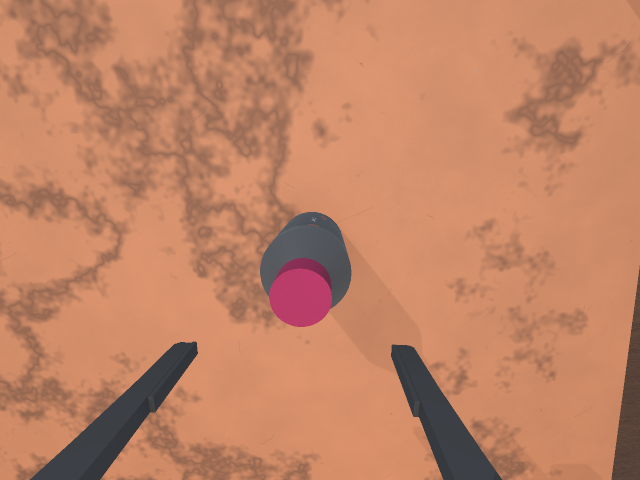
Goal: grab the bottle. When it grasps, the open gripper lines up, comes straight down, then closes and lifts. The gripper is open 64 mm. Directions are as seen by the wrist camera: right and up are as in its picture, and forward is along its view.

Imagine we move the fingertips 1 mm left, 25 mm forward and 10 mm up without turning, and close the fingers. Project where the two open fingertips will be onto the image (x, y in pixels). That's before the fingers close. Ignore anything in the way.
[222, 301] and [374, 302]

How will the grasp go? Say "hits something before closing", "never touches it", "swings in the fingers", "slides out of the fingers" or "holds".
never touches it

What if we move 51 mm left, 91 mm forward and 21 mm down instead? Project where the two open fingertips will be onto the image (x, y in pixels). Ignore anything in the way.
[182, 325] and [278, 326]

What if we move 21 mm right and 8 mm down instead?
[260, 372] and [454, 375]
